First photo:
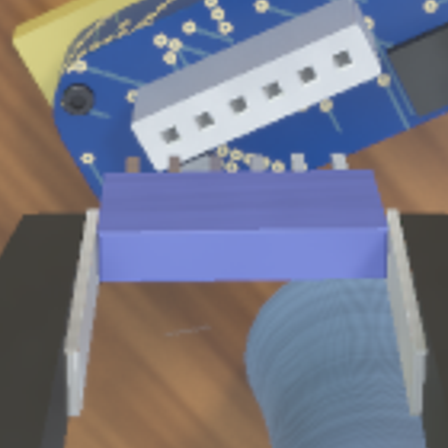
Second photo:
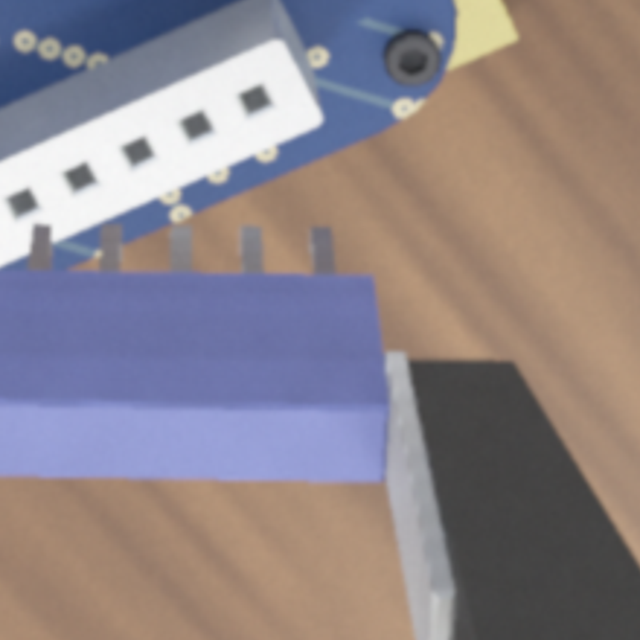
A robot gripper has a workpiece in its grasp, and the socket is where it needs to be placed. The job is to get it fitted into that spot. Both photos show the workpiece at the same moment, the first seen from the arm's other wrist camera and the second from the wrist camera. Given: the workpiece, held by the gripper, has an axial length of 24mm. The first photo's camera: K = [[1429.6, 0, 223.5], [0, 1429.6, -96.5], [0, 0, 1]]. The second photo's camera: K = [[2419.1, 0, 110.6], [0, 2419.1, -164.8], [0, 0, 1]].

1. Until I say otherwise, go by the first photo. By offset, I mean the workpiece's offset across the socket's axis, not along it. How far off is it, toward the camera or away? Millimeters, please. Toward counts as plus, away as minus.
-1.4 mm

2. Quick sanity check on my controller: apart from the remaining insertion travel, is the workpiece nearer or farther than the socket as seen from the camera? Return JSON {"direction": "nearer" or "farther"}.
{"direction": "farther"}

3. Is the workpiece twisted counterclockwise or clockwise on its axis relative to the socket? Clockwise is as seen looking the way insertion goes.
Clockwise

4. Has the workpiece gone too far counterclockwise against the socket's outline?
No

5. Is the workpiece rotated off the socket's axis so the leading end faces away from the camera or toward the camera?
Away

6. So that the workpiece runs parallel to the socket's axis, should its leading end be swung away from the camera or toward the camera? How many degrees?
Toward, 5°

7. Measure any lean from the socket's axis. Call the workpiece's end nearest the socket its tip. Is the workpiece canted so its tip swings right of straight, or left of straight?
Left

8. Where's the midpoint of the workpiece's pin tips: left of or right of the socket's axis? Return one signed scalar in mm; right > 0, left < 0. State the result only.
-2.8
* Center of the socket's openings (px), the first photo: (255, 99)
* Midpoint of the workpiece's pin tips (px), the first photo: (235, 160)
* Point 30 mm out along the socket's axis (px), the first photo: (261, 222)
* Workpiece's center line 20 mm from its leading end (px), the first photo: (242, 238)
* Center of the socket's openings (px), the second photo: (109, 166)
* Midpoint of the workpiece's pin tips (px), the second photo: (146, 233)
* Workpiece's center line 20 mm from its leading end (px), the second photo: (142, 404)
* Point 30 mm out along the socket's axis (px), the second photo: (108, 374)
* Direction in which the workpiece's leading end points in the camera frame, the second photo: [0.03, -0.41, 0.91]
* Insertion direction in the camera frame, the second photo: [0.00, -0.34, 0.94]
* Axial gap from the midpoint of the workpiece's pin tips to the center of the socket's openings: 13.6 mm
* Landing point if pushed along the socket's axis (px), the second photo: (144, 148)
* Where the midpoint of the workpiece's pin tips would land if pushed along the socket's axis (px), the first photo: (235, 109)

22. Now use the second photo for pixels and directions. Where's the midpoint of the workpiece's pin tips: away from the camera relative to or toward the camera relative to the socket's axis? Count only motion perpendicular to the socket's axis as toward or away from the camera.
Toward

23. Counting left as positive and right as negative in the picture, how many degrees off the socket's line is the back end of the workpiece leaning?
2°

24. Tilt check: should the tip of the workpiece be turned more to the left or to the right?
left
